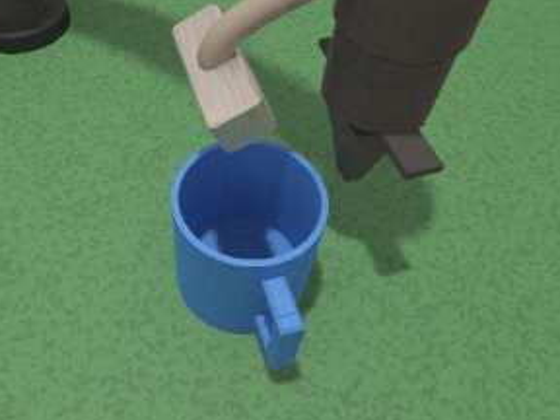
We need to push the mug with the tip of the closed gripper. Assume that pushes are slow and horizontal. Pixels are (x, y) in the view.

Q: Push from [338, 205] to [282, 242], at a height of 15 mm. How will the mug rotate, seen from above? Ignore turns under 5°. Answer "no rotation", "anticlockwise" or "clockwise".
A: no rotation
